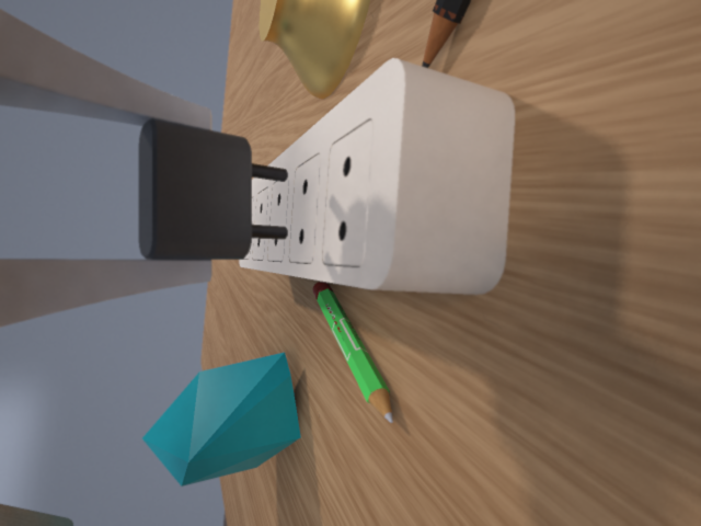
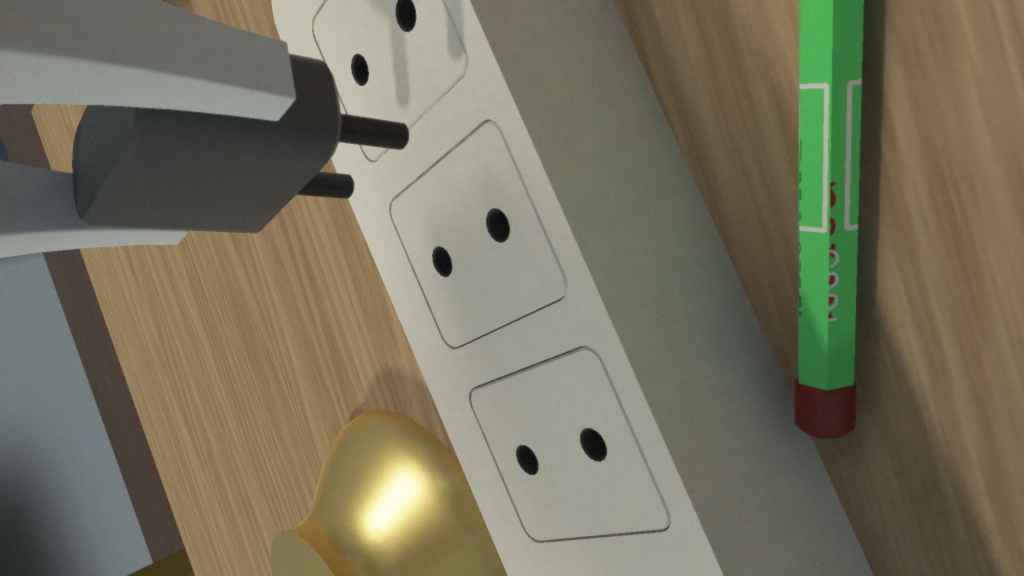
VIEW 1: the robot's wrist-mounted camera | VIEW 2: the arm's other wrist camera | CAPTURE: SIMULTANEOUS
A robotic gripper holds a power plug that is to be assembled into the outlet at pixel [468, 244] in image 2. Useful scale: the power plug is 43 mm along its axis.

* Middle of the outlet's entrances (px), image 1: (303, 211)
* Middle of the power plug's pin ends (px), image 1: (285, 204)
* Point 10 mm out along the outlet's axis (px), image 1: (277, 208)
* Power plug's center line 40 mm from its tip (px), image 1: (155, 190)
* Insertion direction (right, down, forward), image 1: [0.91, 0.07, 0.41]
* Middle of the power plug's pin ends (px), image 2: (375, 163)
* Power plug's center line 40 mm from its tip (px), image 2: (120, 134)
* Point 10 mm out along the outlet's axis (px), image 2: (423, 258)
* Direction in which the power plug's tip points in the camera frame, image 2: [0.77, 0.00, 0.64]
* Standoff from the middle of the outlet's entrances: 11.9 mm
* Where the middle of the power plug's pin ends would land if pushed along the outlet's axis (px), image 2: (430, 151)
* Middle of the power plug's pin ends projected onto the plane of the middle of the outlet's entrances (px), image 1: (319, 208)
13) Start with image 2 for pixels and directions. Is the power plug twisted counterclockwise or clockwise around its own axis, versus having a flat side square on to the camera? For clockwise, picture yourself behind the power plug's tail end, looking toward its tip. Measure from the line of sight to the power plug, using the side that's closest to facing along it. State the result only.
Counterclockwise
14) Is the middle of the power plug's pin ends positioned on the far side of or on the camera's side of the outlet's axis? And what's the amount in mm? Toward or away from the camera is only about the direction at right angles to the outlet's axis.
Far side, 3.7 mm
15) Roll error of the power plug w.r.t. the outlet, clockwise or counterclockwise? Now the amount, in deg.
Counterclockwise, 1.7 deg
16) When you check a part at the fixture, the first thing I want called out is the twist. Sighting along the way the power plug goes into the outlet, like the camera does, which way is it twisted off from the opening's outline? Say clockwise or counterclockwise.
counterclockwise
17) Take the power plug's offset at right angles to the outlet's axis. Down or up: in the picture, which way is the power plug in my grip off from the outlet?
up
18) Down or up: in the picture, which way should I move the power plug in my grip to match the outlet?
down
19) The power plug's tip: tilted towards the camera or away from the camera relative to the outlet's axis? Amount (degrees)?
Towards, 0.3 deg
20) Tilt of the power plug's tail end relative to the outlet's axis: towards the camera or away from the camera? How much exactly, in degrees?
Away, 0.3 deg
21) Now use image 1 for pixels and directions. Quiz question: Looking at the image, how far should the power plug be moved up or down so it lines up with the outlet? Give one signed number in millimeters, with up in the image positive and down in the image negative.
-1.8 mm
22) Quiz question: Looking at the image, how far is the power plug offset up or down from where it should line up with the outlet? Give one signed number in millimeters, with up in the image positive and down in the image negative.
+1.8 mm
